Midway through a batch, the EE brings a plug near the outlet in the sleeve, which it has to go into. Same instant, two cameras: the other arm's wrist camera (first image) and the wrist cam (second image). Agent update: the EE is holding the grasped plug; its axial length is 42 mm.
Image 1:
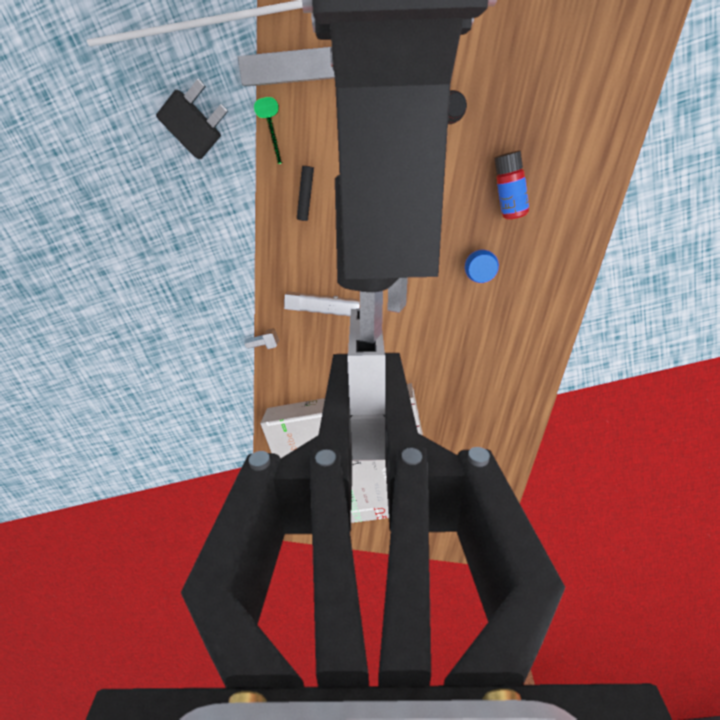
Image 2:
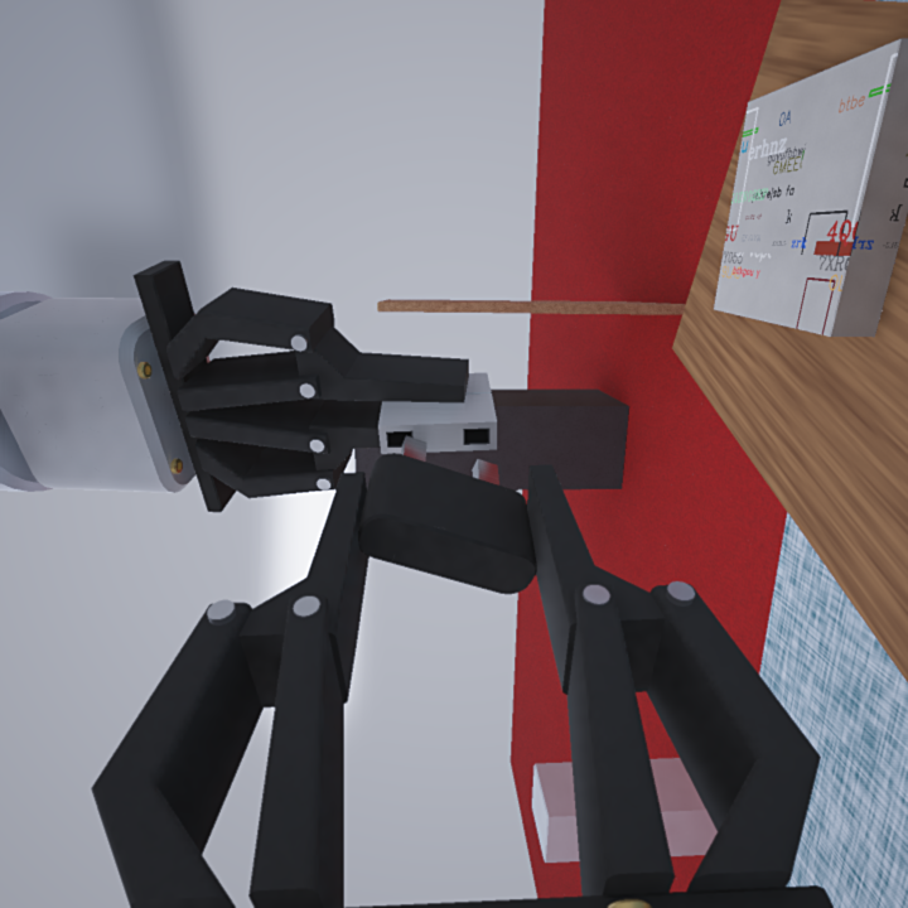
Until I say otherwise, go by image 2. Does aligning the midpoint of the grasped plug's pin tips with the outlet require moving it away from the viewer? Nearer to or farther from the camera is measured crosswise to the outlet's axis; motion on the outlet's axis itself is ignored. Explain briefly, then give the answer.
Image 2: leading end at (450, 455), outlet at (438, 438)
Image 1: leading end at (384, 322), outlet at (365, 329)
Let g be the gap along the axis, d the offset away from image 2's camera, and s the offset to the right in image 2
s ≈ 3.2 mm
In image 2 it looks 5.0 mm out along the axis: 0.51 g + 0.86 d - 0.02 s = 5.0
In image 1 it looks 1.8 mm out along the axis: 0.92 g + 0.4 s = 1.8
Solving: g = 0.6 mm, d = 5.6 mm
Final answer: No

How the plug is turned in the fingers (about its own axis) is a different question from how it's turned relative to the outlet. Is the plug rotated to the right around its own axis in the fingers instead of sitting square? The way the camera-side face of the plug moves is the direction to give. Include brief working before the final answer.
Across its leading end, its midline runs from (404, 440) to (494, 469)
Square in the fingers, that would run from (401, 455) to (498, 454)
So it's rolled about 23° to the right
Final answer: Yes

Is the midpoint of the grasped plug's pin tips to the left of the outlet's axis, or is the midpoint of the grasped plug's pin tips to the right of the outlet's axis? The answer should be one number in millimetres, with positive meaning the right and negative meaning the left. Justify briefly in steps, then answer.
Leading end at (450, 455), outlet at (438, 438)
Gap along the axis ≈ 0.5 mm
Pushed straight in, it lands at (450, 454)
Its miss has a component of 11.2 px to the right
Scale that way ≈ 3.45 px/mm
Offset = 11.2 / 3.45 = 3.2 mm
Final answer: 3.2

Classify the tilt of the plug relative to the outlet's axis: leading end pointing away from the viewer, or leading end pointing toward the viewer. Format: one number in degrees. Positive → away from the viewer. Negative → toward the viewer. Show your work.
If it were straight, the plug would be seen about 33° from end-on
It's seen about 34° from end-on
Its rear end leans 34 - 33 = 1° away from the viewer, so its leading end points toward the viewer
Final answer: -1

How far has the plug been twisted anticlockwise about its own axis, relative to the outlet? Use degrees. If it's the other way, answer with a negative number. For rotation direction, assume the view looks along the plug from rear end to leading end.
-23

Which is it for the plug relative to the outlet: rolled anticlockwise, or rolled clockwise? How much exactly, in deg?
Clockwise, 23 degrees

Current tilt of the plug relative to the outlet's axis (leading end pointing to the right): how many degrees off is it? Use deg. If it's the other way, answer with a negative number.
2

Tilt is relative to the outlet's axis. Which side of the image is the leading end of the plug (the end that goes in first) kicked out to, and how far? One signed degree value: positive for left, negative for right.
-2°
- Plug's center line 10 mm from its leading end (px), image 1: (385, 290)
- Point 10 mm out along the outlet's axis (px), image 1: (365, 296)
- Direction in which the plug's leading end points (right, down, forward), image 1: [0.00, 0.88, 0.48]
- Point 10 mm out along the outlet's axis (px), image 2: (438, 456)
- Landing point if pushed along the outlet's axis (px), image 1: (384, 324)
